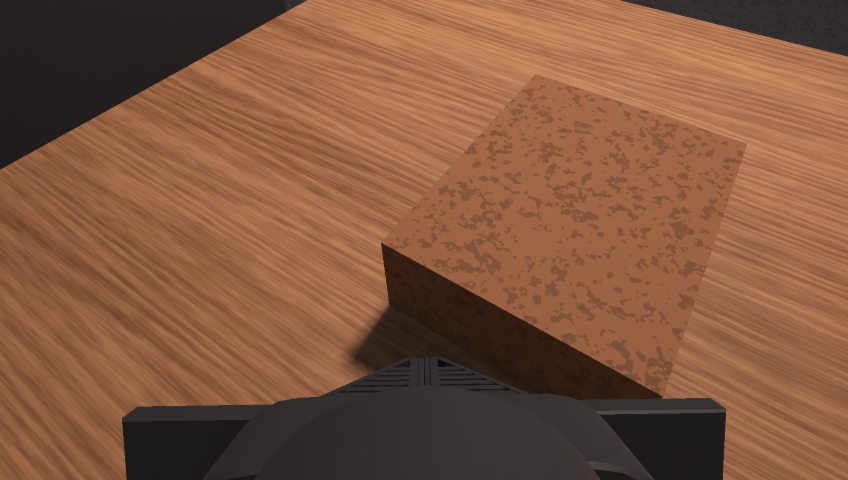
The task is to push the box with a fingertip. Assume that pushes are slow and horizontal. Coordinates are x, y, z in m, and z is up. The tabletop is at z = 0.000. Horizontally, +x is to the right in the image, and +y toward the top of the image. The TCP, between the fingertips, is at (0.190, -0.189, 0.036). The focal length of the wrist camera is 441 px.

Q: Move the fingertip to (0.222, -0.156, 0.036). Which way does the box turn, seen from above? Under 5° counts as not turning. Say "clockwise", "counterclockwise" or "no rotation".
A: no rotation

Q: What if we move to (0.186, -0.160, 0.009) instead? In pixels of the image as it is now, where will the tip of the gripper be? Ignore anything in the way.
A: (414, 323)

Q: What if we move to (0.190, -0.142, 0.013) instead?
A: (424, 280)

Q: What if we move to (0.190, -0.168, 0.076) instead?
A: (423, 236)

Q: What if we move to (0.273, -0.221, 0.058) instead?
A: (776, 457)

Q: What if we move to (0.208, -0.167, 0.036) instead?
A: (477, 305)

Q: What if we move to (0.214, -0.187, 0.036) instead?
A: (497, 359)
